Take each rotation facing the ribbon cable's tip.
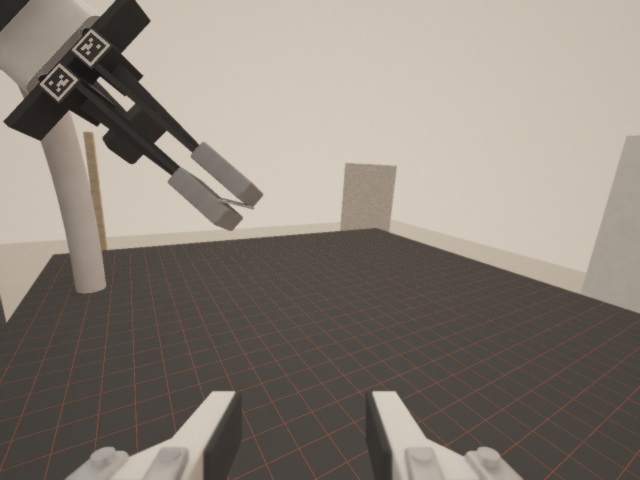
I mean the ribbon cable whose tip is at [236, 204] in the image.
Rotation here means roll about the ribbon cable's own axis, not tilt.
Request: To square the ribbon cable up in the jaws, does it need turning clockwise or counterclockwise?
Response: clockwise
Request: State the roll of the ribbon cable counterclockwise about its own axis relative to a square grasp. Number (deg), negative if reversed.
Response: 27
